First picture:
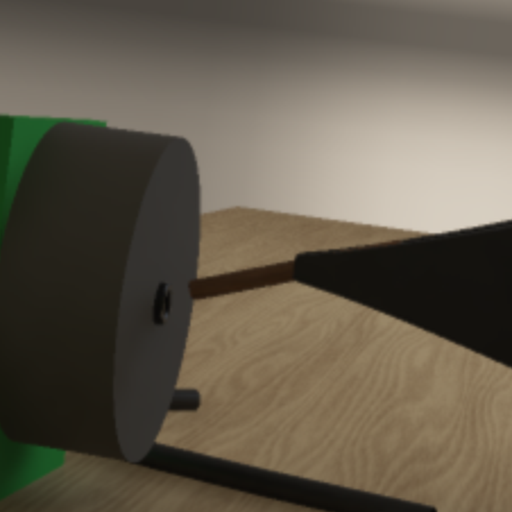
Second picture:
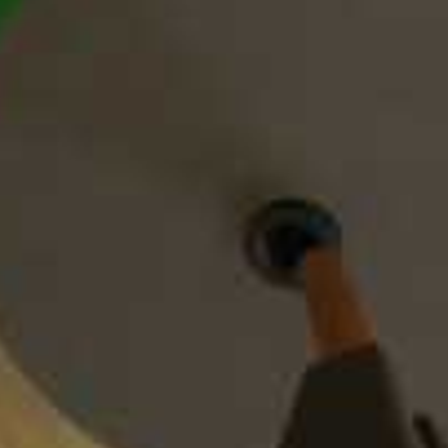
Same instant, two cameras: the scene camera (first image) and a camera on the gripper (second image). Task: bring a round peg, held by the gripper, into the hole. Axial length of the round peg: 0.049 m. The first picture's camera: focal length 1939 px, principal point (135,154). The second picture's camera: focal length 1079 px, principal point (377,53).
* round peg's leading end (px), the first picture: (191,290)
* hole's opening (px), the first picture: (167,304)
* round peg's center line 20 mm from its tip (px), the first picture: (275,274)
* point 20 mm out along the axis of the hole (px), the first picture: (252,317)
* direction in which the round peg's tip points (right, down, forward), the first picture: [-0.95, 0.20, 0.25]
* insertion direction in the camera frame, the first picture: [-0.96, -0.13, 0.24]
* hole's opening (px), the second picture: (291,251)
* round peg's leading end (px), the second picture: (320,270)
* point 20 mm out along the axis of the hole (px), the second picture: (253,385)
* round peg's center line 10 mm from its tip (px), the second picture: (338,319)
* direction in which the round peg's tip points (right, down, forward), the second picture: [-0.21, -0.24, 0.95]
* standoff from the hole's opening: 5.0 mm
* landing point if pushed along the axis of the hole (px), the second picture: (326,241)
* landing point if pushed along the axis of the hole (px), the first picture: (170,287)
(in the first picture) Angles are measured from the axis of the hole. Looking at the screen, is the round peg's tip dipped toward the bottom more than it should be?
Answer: Yes
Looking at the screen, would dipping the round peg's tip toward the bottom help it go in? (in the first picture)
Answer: No
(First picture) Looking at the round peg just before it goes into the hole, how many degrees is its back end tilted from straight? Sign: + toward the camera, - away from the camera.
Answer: +3°
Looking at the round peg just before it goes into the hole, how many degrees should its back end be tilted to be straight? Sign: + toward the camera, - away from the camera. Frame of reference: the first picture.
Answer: -3°
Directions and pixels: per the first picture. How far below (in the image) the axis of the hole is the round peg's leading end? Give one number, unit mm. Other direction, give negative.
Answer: -3.9
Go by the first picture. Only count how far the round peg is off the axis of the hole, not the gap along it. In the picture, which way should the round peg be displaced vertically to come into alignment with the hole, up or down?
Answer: Down
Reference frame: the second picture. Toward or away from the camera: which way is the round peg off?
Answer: Toward the camera
